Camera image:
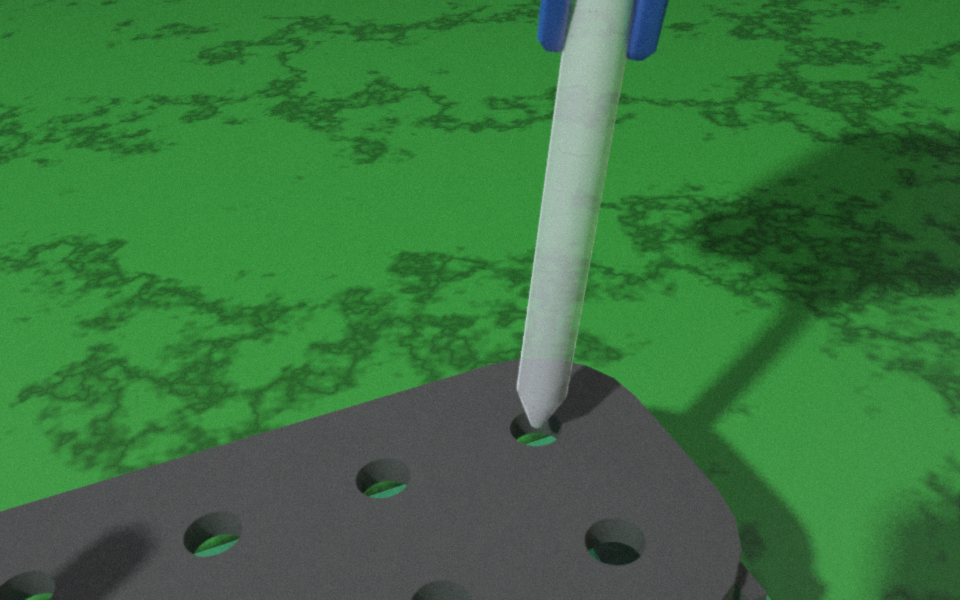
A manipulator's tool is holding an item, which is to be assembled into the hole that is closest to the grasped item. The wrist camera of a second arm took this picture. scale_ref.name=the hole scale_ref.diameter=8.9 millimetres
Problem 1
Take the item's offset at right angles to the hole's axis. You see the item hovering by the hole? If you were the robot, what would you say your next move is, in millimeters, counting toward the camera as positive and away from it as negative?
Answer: -1 mm
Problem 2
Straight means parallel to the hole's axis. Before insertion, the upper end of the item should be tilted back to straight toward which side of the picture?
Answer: Left
